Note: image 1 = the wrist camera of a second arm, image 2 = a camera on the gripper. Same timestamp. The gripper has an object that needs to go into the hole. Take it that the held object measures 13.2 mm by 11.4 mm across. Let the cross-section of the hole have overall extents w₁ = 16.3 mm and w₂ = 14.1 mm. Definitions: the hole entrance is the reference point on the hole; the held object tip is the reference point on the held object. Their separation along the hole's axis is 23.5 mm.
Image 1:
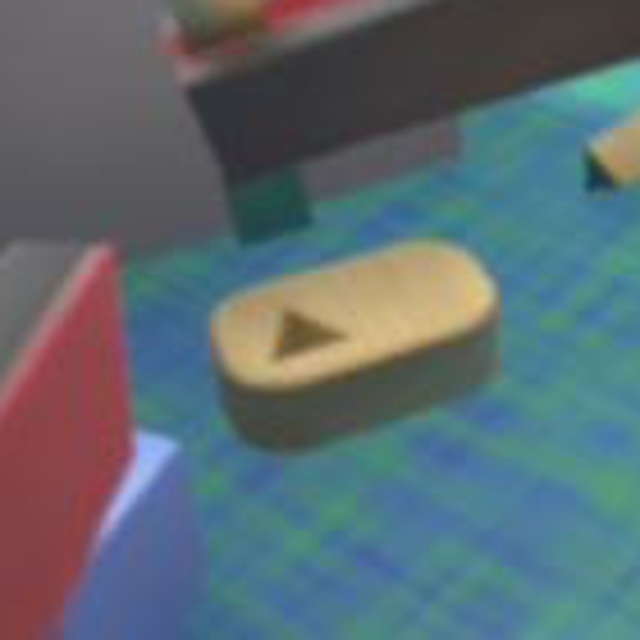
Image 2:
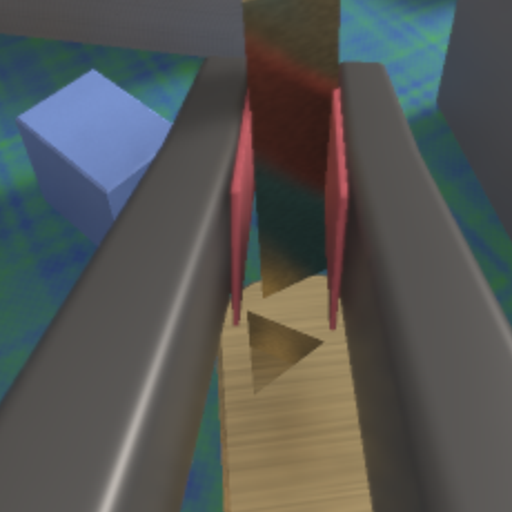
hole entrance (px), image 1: [303, 335]
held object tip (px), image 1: [272, 225]
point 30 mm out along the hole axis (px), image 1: [287, 196]
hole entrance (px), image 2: [275, 347]
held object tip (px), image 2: [288, 265]
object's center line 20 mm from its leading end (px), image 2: [285, 179]
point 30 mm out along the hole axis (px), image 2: [274, 257]
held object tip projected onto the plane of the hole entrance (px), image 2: [287, 333]
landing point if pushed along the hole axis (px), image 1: [286, 332]
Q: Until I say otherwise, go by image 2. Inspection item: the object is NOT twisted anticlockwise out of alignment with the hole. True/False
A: True
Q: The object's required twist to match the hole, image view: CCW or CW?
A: CCW
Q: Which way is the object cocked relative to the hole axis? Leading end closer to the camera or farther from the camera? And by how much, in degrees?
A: 6° closer
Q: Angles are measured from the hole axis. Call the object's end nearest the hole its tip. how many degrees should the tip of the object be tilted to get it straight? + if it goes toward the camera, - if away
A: -6°
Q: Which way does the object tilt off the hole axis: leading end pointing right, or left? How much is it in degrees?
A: 2° right
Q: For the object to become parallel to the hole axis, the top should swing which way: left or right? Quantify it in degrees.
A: 2° right
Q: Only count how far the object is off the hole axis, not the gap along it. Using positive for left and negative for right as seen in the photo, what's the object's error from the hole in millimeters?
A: -2 mm
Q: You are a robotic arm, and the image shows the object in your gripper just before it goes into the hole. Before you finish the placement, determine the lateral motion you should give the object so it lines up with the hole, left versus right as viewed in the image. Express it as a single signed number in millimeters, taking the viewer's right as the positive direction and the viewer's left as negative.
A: -2 mm
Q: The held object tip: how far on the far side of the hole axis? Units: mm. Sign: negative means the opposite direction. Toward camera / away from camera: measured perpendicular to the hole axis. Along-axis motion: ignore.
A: 3
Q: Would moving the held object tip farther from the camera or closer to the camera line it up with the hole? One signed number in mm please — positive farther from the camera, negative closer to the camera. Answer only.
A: -3
